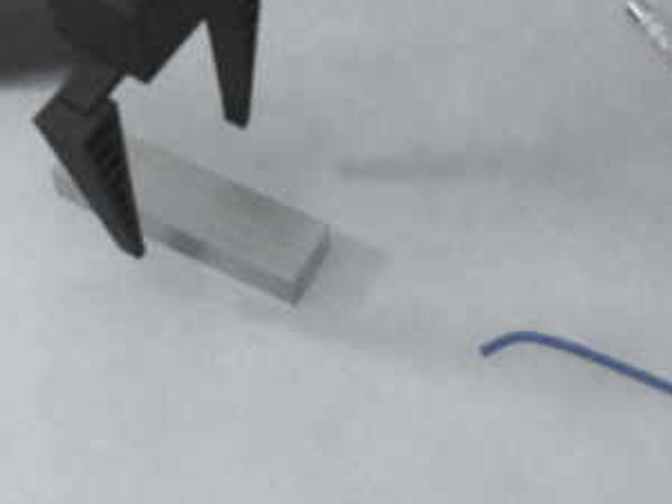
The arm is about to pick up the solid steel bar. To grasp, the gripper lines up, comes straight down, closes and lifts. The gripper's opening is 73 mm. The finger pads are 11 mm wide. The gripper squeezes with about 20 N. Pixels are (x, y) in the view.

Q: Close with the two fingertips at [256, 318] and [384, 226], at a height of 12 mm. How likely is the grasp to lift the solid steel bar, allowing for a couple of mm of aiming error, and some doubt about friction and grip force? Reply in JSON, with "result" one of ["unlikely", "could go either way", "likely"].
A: {"result": "unlikely"}
